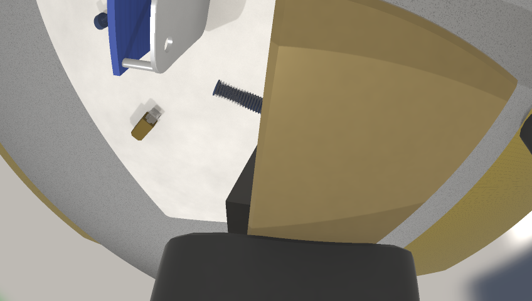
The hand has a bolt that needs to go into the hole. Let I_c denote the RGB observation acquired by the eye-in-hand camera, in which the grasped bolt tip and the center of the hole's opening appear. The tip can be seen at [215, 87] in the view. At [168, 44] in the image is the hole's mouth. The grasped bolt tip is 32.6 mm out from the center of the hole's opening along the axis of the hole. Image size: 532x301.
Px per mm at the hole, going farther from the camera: 0.7
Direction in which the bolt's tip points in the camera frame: [-0.91, -0.35, -0.24]
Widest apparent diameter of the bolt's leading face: 17 px
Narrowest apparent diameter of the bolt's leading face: 1 px
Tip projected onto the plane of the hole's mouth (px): [150, 74]
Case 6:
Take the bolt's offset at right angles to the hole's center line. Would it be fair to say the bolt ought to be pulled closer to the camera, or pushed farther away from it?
pushed
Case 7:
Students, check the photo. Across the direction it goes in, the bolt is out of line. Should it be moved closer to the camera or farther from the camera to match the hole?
Farther
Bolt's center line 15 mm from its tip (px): [246, 99]
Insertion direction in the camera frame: [-0.97, -0.23, -0.12]
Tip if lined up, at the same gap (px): [228, 55]
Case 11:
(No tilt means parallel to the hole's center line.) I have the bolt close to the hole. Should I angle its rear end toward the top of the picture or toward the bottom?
Top
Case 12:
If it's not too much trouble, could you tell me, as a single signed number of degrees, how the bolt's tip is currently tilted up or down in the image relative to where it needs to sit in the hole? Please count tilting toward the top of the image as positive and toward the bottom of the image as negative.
+9.2°
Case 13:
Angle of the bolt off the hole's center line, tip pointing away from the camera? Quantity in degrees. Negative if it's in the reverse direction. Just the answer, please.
-4.6
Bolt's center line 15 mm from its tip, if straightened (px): [248, 94]
